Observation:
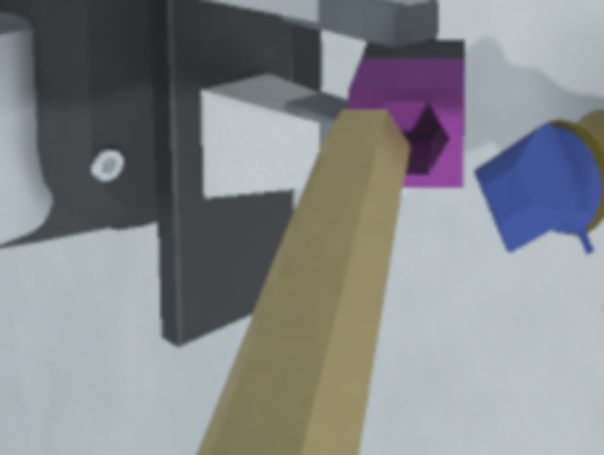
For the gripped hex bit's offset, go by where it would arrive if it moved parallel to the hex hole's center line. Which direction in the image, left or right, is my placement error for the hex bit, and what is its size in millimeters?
Left, 4 mm
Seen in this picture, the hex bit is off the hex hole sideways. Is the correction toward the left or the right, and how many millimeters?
Toward the right, 4 mm
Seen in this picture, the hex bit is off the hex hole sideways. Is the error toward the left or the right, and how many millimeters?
Toward the left, 4 mm
